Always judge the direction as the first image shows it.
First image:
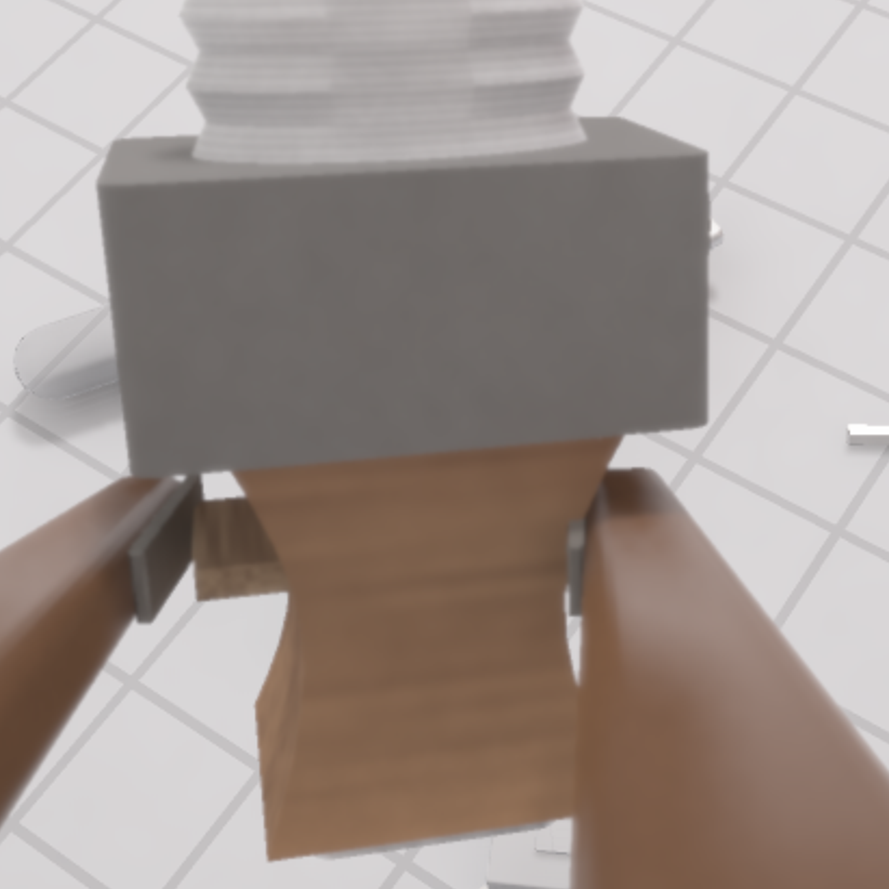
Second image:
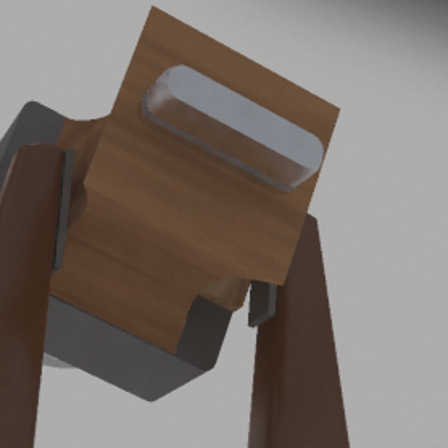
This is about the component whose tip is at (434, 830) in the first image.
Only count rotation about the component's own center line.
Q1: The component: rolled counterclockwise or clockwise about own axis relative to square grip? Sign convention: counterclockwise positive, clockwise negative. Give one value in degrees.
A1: 14

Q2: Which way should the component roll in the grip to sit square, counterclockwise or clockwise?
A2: clockwise
